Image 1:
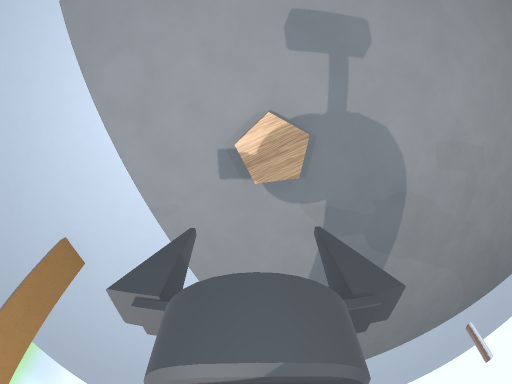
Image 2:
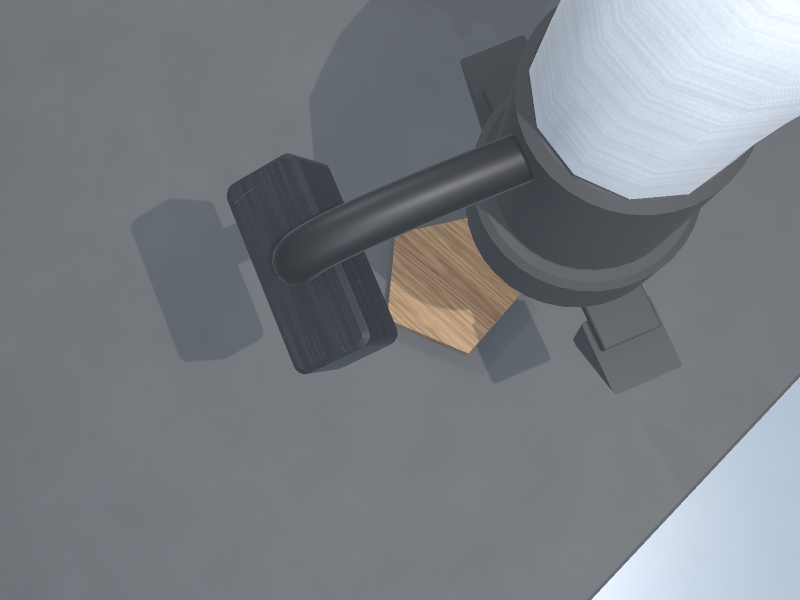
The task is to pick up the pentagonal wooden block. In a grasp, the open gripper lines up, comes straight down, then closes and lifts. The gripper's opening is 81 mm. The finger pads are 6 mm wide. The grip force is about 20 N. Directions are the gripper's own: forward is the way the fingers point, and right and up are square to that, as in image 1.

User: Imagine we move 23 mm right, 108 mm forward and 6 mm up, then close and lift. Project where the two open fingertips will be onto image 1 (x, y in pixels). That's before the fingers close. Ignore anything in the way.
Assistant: (237, 170) and (312, 170)

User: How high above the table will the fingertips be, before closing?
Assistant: 4 mm

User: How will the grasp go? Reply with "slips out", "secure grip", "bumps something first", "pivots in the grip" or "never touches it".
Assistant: secure grip

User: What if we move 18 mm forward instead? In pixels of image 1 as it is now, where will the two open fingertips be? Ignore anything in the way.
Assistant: (200, 218) and (309, 216)

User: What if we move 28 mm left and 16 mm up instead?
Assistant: (153, 210) and (274, 210)

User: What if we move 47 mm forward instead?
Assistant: (207, 200) and (302, 199)

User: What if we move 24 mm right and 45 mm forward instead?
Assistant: (235, 201) and (329, 200)
